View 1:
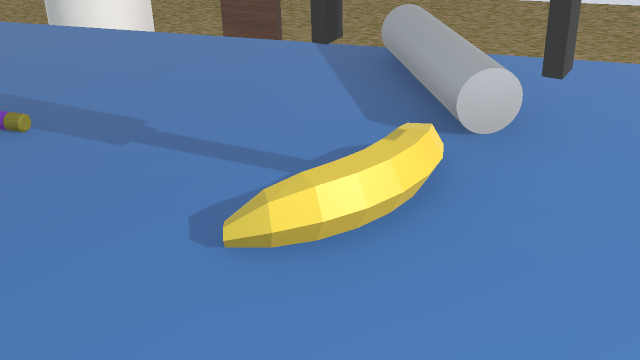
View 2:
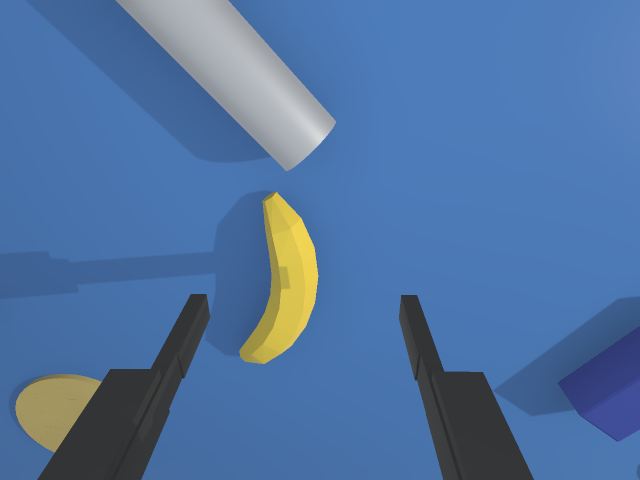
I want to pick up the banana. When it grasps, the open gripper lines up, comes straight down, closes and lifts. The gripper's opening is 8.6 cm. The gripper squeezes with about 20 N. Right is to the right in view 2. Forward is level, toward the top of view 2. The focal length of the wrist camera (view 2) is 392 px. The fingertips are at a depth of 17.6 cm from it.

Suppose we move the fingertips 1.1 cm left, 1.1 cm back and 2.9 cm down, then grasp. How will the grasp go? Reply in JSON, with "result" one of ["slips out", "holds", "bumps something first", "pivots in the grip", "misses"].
{"result": "misses"}

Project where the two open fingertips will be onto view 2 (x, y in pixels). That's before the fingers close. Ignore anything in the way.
[205, 290] and [367, 291]

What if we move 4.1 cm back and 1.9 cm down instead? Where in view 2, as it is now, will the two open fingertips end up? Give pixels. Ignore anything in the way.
[227, 347] and [387, 348]

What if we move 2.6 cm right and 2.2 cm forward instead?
[261, 264] and [465, 265]

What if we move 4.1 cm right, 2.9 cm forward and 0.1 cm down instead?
[297, 249] and [504, 250]

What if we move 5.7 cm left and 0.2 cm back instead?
[83, 308] and [272, 310]

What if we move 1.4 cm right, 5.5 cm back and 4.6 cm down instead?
[262, 334] and [401, 335]

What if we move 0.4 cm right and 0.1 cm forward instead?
[217, 303] and [409, 304]

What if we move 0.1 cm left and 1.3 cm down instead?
[212, 289] and [392, 290]
